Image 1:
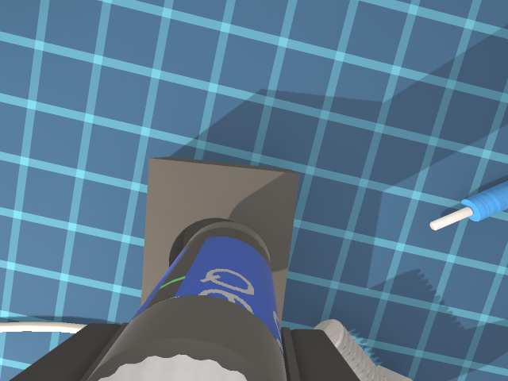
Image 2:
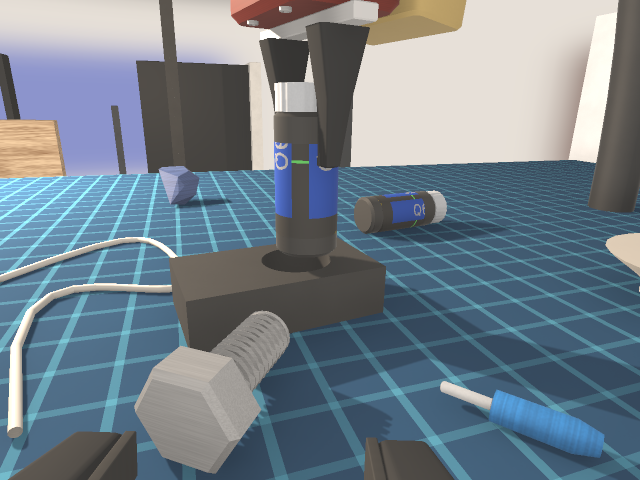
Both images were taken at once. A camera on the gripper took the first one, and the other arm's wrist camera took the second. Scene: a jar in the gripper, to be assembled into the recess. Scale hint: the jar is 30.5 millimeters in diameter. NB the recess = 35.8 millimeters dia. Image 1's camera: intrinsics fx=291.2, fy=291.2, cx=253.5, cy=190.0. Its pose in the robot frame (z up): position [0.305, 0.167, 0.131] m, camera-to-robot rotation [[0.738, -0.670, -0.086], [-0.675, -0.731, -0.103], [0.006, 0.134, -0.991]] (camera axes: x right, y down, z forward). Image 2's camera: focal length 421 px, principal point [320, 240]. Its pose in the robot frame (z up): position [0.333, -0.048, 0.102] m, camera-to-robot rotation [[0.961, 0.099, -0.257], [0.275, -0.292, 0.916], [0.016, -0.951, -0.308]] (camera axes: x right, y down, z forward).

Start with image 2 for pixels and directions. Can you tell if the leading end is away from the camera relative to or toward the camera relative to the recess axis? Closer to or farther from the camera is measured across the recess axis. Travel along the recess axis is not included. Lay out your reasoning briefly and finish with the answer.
Image 2: leading end at [306, 248], recess at [296, 259]
Image 1: leading end at [227, 262], recess at [216, 264]
Let g be the gap along the axis, d the offset away from image 2's camera, and s the offset to the right in image 2
s ≈ 5.2 mm
In image 2 it looks 5.2 mm out along the axis: 0.94 g + 0.35 d = 5.2
In image 1 it looks 3.5 mm across the axis (right is positive): -0.98 d + 0.2 s = 3.5
Solving: g = 6.5 mm, d = -2.5 mm
Final answer: Toward
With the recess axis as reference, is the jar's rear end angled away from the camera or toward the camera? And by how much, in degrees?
0°
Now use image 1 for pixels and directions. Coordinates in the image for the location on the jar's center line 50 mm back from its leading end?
[201, 364]
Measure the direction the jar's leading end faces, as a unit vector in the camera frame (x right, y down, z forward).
[0.00, -0.13, 0.99]
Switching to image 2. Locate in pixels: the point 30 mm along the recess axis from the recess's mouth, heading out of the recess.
[296, 202]
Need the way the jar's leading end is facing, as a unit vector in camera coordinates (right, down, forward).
[-0.01, 0.95, 0.30]
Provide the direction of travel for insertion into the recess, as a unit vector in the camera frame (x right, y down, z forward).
[-0.02, 0.95, 0.31]
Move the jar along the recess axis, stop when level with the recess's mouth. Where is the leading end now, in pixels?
[306, 260]
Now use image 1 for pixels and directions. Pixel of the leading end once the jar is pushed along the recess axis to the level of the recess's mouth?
[228, 255]
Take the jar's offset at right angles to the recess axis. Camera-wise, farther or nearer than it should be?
Nearer
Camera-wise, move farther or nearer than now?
Farther
